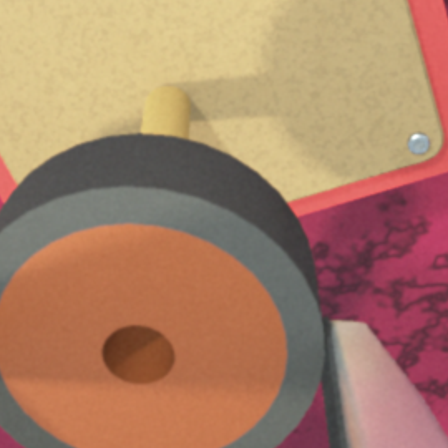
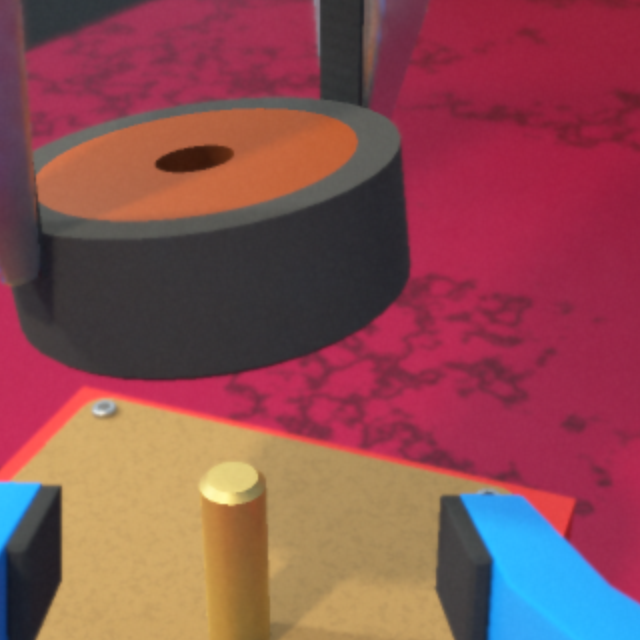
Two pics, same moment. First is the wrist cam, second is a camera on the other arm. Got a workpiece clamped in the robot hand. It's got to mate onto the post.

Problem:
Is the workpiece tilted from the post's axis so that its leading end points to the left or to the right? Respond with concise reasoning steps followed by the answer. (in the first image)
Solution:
Leading end at [148, 285]
10 mm back along its center line: [142, 326]
If it were straight, that would be at [144, 333]
The difference has a component of 2.6 px to the left
At about 7.55 px/mm, that's 2.6 / 7.55 = 0.3 mm
Its rear end leans asin(0.3 / 10) = 2° that way, so its leading end points to the right
Answer: right

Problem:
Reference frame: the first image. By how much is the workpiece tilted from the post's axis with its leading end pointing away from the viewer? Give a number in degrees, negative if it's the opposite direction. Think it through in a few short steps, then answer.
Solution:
If it were straight, the workpiece would be seen about 40° from end-on
It's seen about 33° from end-on
Its rear end leans 40 - 33 = 7° toward the viewer, so its leading end points away from the viewer
Answer: 7

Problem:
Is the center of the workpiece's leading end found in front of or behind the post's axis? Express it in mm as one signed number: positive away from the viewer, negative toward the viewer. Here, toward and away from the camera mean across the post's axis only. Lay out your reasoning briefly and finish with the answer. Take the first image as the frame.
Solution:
The first image: leading end at [148, 285], post at [159, 186]
The second image: leading end at [215, 288], post at [232, 477]
Let g be the gap along the axis, d the offset away from the first image's camera, and s the offset to the right in the first image
s ≈ -0.2 mm
In the first image it looks 13.9 mm out along the axis: 0.55 g + 0.83 d = 13.9
In the second image it looks 22.6 mm out along the axis: 0.8 g - 0.49 d + 0.36 s = 22.6
Solving: g = 27.5 mm, d = -1.4 mm
Answer: -1.4

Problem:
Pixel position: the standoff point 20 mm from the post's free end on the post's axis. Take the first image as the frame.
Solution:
[152, 261]

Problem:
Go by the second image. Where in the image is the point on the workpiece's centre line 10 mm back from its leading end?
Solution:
[202, 210]

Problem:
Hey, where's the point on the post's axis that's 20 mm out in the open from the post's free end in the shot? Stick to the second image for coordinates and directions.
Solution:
[226, 346]

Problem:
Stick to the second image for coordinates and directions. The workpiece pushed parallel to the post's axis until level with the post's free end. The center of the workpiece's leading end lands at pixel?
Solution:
[224, 472]

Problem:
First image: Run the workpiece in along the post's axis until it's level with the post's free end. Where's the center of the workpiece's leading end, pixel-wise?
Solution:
[159, 179]
